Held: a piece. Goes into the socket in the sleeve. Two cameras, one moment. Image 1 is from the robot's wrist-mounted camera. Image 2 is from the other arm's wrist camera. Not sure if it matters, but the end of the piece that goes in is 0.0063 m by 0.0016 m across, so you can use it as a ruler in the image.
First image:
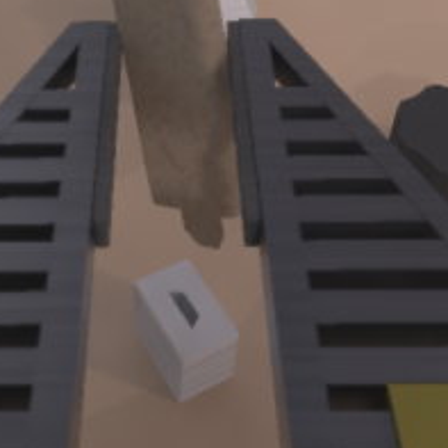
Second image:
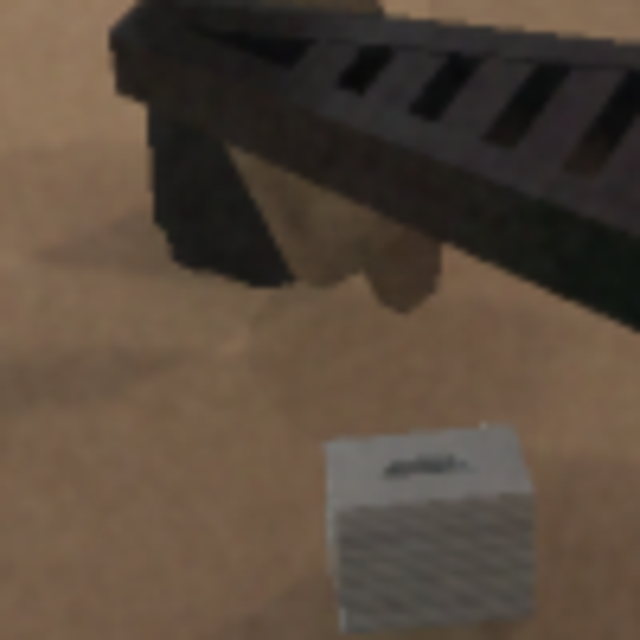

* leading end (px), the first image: [210, 245]
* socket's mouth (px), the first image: [185, 306]
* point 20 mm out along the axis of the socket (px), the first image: [193, 214]
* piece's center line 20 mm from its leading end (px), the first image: [185, 114]
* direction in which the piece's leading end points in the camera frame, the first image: [0.18, 0.93, 0.33]
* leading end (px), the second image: [418, 301]
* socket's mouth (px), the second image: [426, 465]
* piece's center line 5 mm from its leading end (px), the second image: [391, 247]
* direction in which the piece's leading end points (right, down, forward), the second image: [0.41, 0.76, 0.51]
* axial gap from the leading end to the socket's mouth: 12 mm
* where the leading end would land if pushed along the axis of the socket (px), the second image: [422, 443]
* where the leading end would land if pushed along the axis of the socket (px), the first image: [204, 299]
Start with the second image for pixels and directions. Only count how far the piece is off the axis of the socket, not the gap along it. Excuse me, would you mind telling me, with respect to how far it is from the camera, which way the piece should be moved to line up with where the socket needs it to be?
Nearer the camera
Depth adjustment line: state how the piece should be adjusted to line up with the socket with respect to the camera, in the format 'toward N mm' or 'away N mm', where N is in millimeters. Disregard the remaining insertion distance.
toward 3 mm
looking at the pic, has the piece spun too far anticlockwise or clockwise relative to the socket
anticlockwise
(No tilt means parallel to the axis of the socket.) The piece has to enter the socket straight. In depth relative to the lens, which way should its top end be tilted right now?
Away from the lens
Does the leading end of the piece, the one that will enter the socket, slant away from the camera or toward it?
away
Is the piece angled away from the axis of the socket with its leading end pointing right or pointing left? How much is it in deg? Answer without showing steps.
21° right
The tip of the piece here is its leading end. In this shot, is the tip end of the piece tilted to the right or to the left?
It's tilted to the right.
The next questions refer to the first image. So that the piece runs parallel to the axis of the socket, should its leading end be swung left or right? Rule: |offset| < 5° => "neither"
left
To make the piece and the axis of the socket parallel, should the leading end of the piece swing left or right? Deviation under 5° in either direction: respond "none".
left
